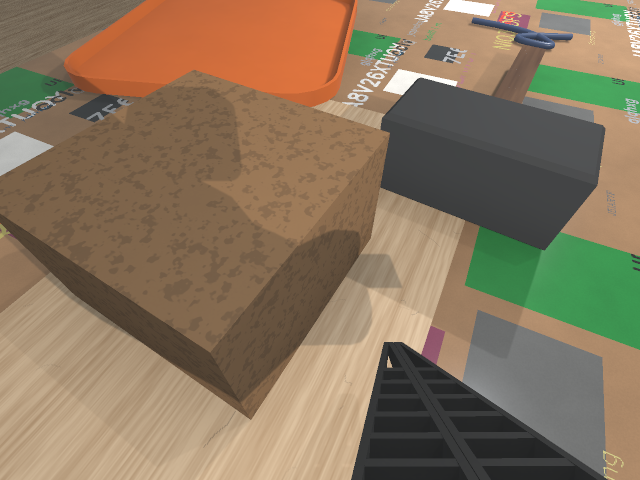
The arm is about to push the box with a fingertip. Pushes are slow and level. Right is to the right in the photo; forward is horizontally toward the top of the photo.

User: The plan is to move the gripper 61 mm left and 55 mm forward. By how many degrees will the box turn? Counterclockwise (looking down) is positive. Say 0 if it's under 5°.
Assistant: 0

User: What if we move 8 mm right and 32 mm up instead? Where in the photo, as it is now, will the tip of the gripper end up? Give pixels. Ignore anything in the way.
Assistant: (436, 307)
